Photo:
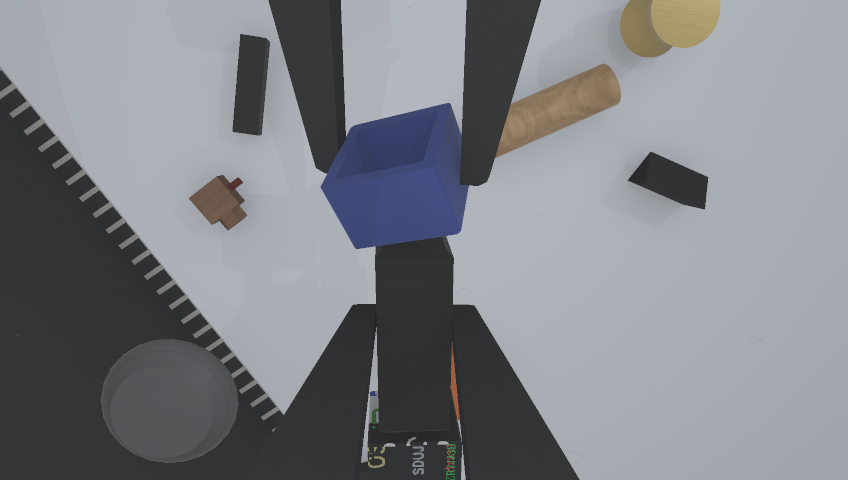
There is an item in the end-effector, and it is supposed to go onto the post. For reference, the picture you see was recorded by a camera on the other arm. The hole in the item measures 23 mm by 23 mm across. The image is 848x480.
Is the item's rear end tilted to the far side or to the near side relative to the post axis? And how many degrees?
21 deg to the near side

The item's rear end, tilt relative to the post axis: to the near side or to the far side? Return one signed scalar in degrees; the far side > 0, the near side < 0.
-21

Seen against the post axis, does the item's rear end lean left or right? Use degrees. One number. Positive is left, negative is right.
20

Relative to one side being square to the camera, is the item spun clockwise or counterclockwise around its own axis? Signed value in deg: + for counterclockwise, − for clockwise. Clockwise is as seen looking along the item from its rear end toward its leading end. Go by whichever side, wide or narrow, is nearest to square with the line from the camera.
-25

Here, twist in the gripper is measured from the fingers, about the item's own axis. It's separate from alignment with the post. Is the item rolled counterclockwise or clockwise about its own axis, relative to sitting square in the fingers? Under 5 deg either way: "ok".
ok

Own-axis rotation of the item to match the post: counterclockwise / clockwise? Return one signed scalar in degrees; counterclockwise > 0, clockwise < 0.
18

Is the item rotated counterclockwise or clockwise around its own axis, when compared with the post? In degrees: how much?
18 deg clockwise
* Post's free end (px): (412, 239)
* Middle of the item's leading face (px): (415, 206)
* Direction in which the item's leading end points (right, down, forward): [0.33, 0.73, 0.59]
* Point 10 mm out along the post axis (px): (412, 204)
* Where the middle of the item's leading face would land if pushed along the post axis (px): (415, 240)
